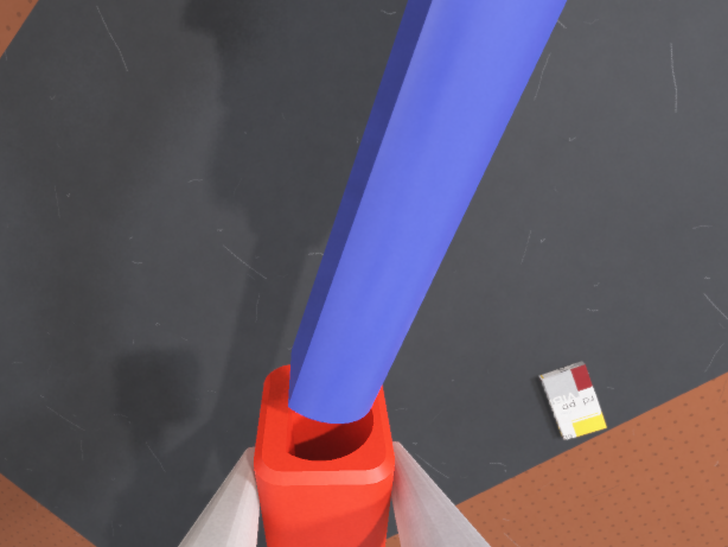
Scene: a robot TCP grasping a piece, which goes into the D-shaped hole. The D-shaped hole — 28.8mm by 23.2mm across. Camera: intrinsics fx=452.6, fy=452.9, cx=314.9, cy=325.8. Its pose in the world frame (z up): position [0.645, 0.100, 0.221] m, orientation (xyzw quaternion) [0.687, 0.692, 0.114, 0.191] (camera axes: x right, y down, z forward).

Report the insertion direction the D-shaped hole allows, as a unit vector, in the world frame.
[0.98, -0.01, -0.18]
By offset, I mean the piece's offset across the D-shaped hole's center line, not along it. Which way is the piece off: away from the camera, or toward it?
toward
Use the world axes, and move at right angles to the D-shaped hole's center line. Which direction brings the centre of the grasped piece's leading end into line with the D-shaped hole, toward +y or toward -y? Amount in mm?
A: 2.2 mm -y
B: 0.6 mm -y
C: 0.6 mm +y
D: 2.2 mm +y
B
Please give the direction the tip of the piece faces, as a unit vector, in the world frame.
[0.95, -0.32, -0.07]
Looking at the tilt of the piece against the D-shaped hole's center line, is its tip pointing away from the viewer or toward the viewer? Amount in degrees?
toward, 4°
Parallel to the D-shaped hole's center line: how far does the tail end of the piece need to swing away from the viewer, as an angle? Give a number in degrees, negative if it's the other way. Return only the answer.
-4
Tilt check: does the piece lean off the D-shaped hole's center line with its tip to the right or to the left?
left
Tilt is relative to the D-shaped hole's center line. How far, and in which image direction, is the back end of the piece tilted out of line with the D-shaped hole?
18° to the right
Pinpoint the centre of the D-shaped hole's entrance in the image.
(320, 417)
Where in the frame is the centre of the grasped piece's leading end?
(319, 386)
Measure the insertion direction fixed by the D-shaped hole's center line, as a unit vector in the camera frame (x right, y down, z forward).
[0.03, 0.82, 0.58]
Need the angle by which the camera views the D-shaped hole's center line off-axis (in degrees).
43°
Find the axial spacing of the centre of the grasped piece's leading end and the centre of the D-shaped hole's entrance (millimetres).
17.0 mm
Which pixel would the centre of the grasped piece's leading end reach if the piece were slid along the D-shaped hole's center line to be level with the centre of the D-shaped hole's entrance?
(320, 435)
